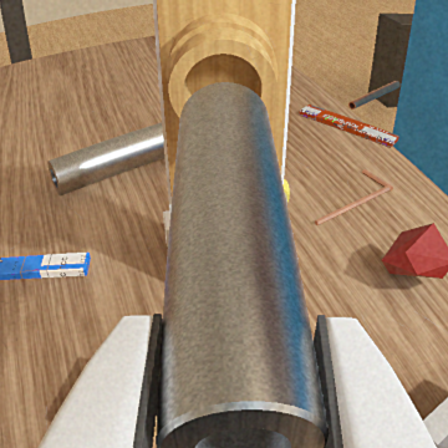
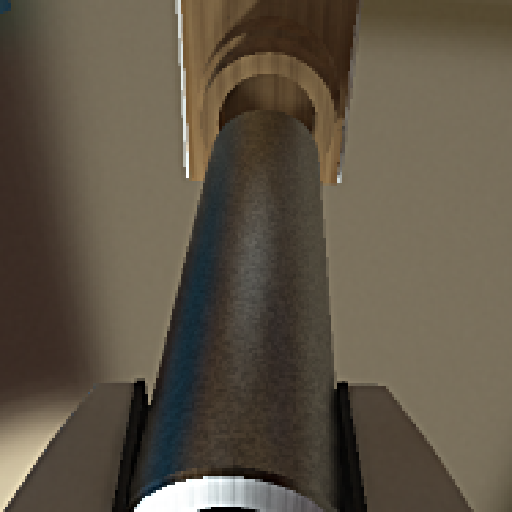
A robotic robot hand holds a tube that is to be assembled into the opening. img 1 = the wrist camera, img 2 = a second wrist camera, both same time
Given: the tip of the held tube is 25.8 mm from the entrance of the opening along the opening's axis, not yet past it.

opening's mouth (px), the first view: (222, 89)
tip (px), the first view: (224, 122)
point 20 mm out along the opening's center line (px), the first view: (223, 114)
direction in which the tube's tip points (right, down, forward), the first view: [-0.05, -0.73, 0.69]
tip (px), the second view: (264, 164)
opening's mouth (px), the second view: (267, 125)
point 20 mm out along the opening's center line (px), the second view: (265, 155)
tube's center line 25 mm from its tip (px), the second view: (260, 213)
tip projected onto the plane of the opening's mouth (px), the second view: (267, 125)
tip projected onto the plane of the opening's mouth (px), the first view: (222, 89)
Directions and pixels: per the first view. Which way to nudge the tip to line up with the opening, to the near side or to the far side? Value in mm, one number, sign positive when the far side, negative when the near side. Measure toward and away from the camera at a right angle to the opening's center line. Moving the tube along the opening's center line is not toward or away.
0.0
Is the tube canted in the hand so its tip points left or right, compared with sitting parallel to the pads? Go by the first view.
left
